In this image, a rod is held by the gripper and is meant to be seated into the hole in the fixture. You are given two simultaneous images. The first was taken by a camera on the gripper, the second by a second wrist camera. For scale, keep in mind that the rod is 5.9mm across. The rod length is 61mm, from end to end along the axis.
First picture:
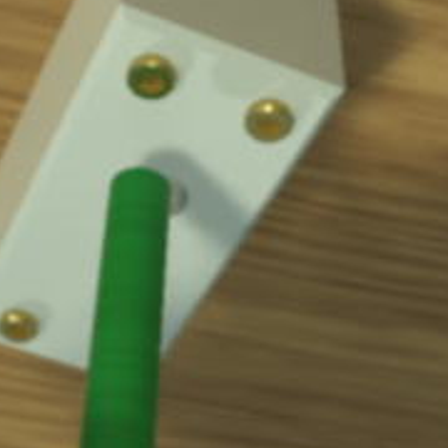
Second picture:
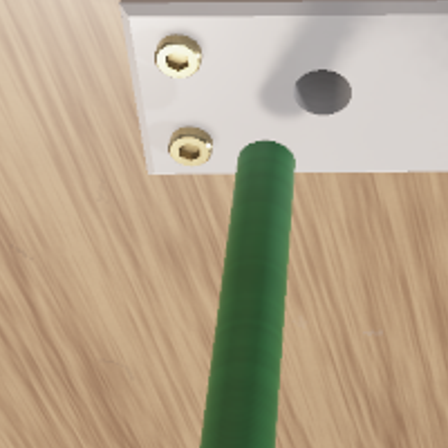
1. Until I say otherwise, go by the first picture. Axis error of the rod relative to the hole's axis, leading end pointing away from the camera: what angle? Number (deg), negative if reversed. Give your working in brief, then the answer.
Leading end at (140, 190)
20 mm back along its center line: (124, 353)
If it were straight, that would be at (124, 353)
The difference has a component of 0.0 px nearer to the camera
At about 7.54 px/mm, that's 0.0 / 7.54 = 0.0 mm
Its back end leans asin(0.0 / 20) = 0° that way
Answer: 0
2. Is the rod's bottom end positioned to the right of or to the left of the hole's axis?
Left
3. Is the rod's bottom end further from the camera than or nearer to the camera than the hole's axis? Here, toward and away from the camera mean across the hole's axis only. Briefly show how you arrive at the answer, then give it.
The first picture: leading end at (140, 190), hole at (158, 197)
The second picture: leading end at (266, 161), hole at (322, 92)
Let g be the gap along the axis, d the offset away from the first picture's camera, and s the offset to the right in the first picture
s ≈ -1.9 mm
In the first picture it looks -0.5 mm out along the axis: 0.69 g + 0.73 d + 0.01 s = -0.5
In the second picture it looks 7.3 mm out along the axis: 0.63 g - 0.3 d - 0.71 s = 7.3
Solving: g = 6.3 mm, d = -6.6 mm
Answer: Nearer
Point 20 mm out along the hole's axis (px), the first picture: (147, 348)
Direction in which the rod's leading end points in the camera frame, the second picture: [-0.01, -0.59, 0.80]
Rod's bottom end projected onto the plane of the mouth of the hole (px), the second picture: (270, 121)
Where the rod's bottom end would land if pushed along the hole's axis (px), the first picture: (144, 147)
